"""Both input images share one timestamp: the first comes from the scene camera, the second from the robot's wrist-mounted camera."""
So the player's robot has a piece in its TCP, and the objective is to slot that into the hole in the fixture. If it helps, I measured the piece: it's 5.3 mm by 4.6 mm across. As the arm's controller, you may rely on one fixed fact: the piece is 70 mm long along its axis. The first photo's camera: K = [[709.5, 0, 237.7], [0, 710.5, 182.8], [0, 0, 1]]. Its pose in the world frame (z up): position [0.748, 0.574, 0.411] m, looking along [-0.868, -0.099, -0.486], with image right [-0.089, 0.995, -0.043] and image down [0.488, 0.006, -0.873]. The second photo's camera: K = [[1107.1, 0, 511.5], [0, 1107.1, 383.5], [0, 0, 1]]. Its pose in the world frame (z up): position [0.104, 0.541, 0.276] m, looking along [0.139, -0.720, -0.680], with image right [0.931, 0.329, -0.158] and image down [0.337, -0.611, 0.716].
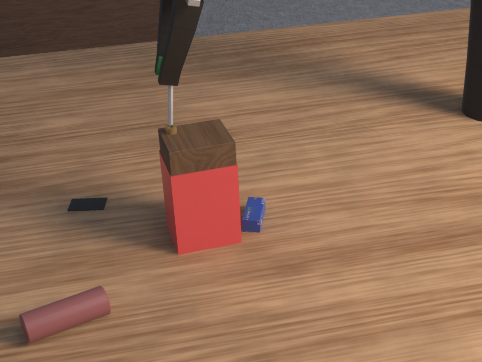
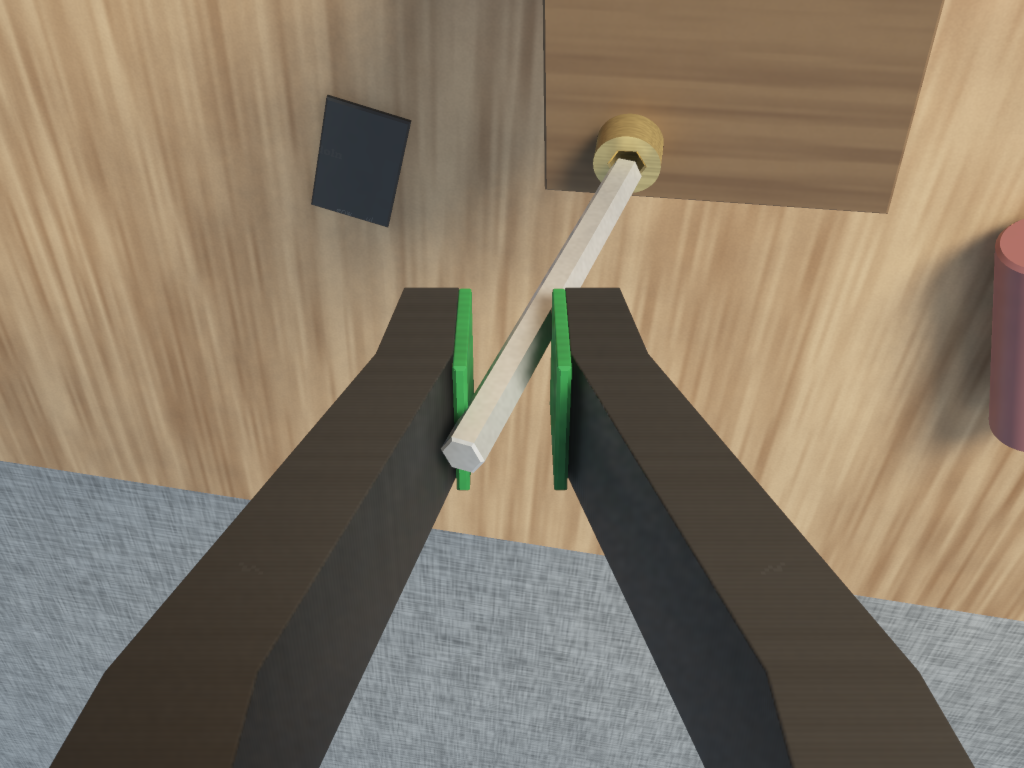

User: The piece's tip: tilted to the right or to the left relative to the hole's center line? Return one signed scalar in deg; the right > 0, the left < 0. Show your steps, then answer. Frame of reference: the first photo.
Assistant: Tip at x=170, y=124
30 mm back along its center line: x=170, y=93
If it were straight, that would be at x=167, y=95
The difference has a component of 3.0 px to the right
At about 1.06 px/mm, that's 3.0 / 1.06 = 2.8 mm
Its tail end leans asin(2.8 / 30) = 5° that way, so its tip points to the left
Answer: -5

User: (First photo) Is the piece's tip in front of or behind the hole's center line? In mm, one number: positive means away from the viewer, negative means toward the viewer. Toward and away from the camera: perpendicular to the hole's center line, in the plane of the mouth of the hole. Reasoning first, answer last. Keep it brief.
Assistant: The first photo: tip at x=170, y=124, hole at x=170, y=126
The second photo: tip at x=625, y=172, hole at x=626, y=165
Let g be the gap along the axis, d the offset away from the first photo's camera, and s the offset to the right in the first photo
s ≈ -0.1 mm
In the first photo it looks 1.6 mm out along the axis: 0.91 g + 0.41 d = 1.6
In the second photo it looks 0.0 mm across the axis (right is positive): -1.0 d + 0.08 s = 0.0
Solving: g = 1.8 mm, d = 0.0 mm
Answer: 0.0

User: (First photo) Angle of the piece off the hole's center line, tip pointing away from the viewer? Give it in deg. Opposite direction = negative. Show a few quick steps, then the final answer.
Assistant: If it were straight, the piece would be seen about 66° from end-on
It's seen about 78° from end-on
Its tail end leans 78 - 66 = 12° away from the viewer, so its tip points toward the viewer
Answer: -12

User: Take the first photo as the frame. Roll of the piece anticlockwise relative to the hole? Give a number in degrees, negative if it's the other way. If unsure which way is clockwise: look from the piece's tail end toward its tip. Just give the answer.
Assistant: -2
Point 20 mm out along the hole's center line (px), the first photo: x=168, y=107
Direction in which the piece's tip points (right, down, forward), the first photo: [-0.03, 0.96, 0.29]
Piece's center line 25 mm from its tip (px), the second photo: x=579, y=253
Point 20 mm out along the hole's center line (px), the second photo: x=614, y=245
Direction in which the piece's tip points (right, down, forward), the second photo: [0.34, -0.60, 0.73]
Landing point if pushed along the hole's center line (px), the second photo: x=626, y=165
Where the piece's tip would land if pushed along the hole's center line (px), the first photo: x=170, y=126

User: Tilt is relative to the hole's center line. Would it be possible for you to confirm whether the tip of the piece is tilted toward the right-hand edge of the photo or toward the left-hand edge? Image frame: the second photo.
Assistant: It is tilted toward the right-hand edge.

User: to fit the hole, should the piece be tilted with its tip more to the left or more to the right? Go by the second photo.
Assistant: left
